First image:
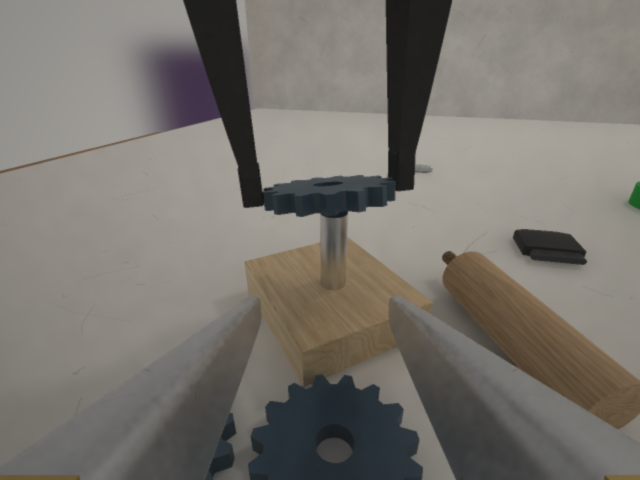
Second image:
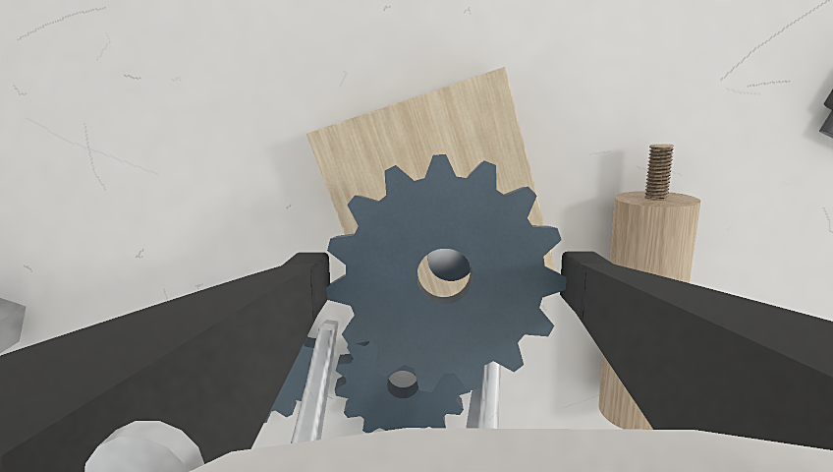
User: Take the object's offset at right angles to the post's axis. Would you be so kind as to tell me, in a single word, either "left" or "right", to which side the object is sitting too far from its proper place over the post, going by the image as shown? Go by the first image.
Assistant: left
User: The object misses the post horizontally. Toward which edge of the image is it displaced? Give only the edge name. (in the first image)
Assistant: left
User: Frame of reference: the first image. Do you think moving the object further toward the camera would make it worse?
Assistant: Yes
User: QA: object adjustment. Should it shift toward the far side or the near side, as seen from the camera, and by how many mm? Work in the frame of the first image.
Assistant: Far side, 2 mm
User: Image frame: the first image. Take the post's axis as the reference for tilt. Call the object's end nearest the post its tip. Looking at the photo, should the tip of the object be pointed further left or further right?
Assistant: It should be pointed further left.
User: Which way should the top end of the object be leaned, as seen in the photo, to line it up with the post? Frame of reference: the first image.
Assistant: Right
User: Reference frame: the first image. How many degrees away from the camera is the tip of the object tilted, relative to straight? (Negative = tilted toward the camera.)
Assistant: -11°
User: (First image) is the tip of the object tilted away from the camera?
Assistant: no
